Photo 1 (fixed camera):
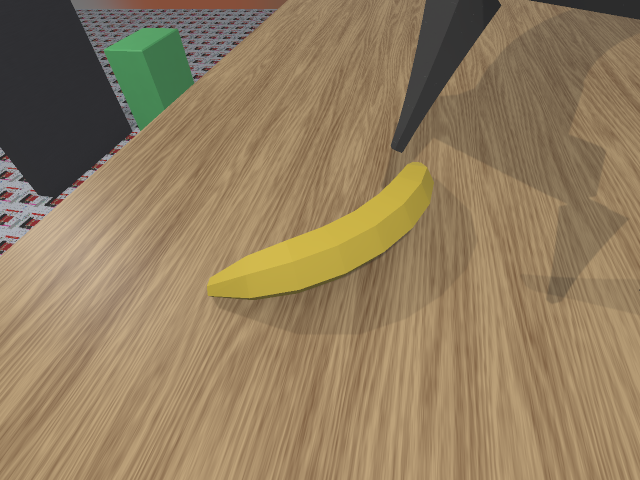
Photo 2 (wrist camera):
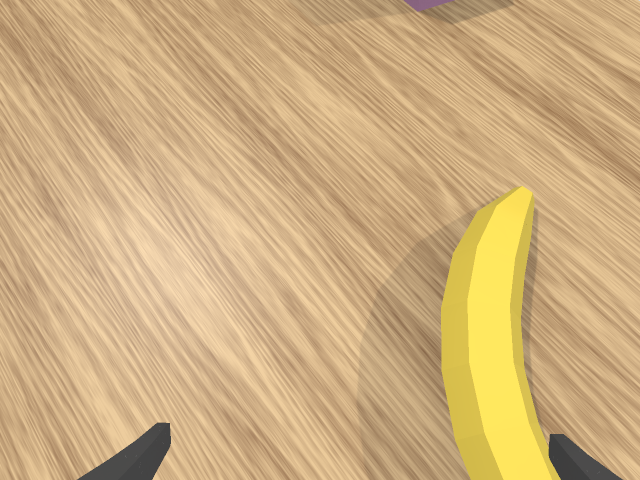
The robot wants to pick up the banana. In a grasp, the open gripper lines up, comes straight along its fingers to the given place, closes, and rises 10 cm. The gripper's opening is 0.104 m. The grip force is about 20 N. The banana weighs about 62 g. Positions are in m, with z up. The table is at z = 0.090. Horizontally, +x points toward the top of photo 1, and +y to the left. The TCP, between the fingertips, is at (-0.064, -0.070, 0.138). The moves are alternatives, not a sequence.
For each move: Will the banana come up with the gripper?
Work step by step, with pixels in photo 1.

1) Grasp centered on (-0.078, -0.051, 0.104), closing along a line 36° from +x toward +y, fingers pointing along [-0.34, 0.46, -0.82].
Open fingertips: (359, 223) and (552, 379)
Their height above the table: 0.014 m
Way in: a finger hits the banana at (376, 199).
Answer: No

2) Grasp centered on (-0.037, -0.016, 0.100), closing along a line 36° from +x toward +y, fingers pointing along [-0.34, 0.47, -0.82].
Open fingertips: (298, 184) and (426, 294)
Their height above the table: 0.010 m
Way in: clear.
The fingers overlap it by 0.021 m from their tips.
Width at the pads: 0.029 m
Once gripped, the pads press on it about 5° from head-on.
Weight: about 62 g
Center of mass: (354, 230)
The pads can hold that.
Answer: Yes

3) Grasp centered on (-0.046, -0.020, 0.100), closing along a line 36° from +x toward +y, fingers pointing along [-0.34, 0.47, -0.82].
Open fingertips: (304, 194) and (440, 312)
Their height above the table: 0.010 m
Way in: clear.
The fingers overlap it by 0.021 m from their tips.
Width at the pads: 0.028 m
Once gripped, the pads press on it about 5° from head-on.
Weight: about 62 g
Center of mass: (354, 230)
The pads can hold that.
Answer: Yes
